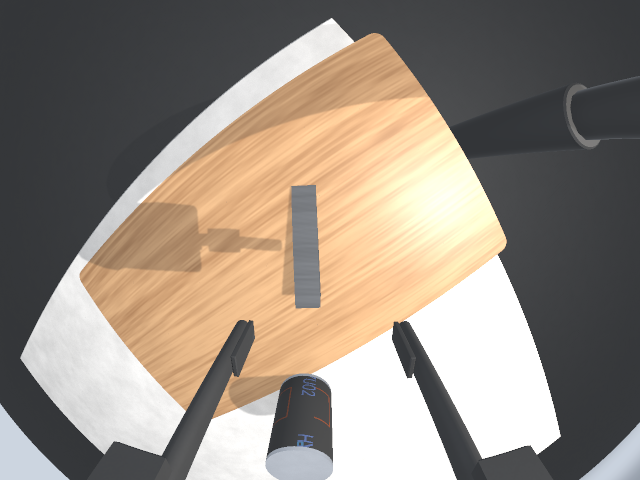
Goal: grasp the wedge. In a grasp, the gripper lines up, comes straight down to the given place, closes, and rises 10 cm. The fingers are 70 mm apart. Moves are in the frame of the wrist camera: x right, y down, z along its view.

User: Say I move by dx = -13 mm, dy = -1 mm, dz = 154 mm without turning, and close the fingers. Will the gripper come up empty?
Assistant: No.
